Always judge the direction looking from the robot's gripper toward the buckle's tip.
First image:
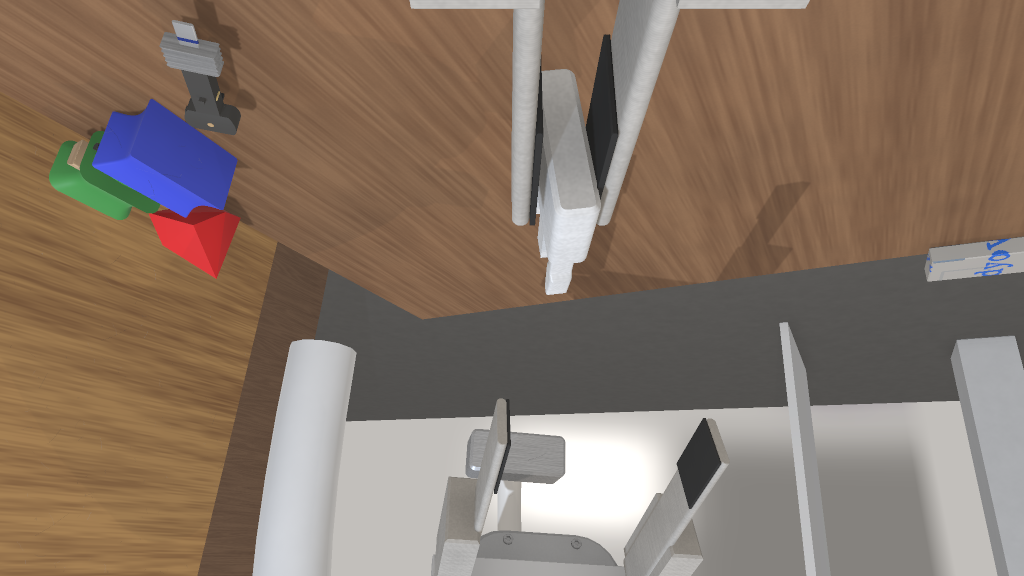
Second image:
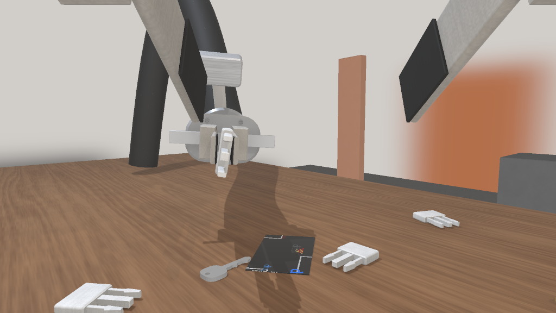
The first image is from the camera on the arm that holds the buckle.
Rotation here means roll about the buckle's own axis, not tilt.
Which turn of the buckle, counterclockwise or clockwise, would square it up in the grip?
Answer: Clockwise
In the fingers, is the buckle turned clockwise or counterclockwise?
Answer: Counterclockwise
